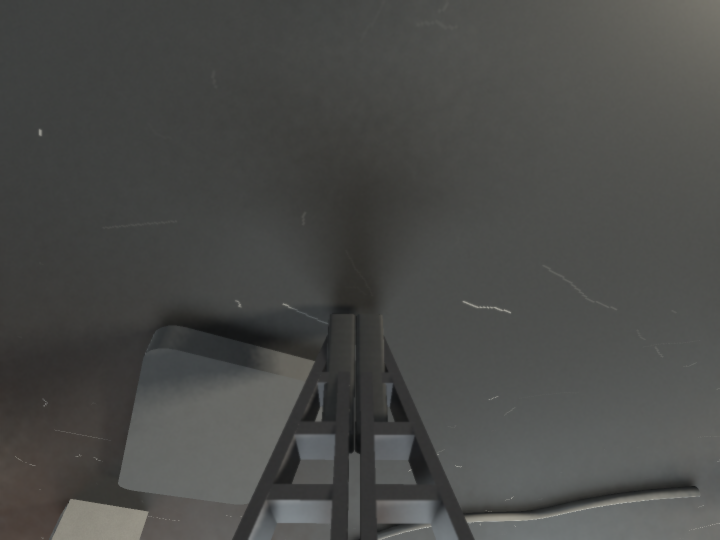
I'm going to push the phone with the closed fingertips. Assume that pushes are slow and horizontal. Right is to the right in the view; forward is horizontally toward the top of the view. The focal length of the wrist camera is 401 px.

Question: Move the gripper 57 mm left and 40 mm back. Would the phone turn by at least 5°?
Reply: Yes.

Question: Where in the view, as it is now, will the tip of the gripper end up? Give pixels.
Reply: [208, 389]

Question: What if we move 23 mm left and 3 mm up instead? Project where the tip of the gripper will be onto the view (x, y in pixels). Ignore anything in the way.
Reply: [283, 332]

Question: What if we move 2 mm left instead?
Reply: [348, 326]
